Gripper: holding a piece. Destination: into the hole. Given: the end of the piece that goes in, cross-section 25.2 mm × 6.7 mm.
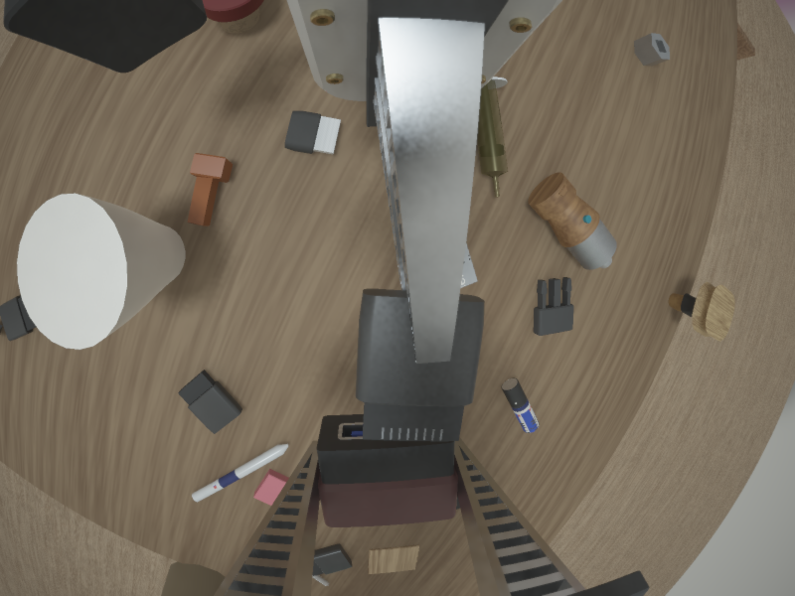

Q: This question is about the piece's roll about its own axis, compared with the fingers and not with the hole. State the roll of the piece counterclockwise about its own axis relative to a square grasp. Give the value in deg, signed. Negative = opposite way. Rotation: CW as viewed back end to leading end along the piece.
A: -0.8
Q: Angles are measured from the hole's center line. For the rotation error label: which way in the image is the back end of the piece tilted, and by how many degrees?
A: Right, 6.2°
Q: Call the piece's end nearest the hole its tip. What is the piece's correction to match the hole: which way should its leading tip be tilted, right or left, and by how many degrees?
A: Right, 6.2 degrees
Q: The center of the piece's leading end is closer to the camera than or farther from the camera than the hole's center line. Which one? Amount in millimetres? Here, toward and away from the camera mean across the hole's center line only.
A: 13.4 mm closer
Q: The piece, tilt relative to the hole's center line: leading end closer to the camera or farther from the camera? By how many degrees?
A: 1.1 deg closer
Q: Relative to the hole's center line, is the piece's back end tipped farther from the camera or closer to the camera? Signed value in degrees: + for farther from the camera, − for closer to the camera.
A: 1.1
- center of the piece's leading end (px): (410, 434)
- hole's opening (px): (384, 429)
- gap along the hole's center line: 6.0 mm
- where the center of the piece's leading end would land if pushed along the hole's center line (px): (410, 453)
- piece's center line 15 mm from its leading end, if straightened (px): (409, 384)
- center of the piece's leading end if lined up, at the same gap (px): (383, 412)
